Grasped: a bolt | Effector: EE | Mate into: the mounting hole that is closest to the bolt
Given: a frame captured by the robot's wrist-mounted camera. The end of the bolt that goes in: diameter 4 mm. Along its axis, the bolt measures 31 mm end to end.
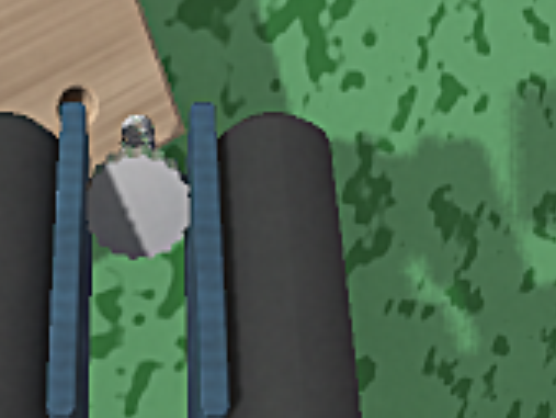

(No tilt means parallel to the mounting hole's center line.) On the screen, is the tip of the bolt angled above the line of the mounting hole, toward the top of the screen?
Yes

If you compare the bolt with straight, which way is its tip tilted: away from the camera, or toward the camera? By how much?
Away from the camera, 27 degrees

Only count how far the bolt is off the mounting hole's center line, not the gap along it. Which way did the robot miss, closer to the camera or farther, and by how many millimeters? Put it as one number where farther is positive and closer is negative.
+4 mm

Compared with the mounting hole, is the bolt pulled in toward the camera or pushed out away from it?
Pushed out
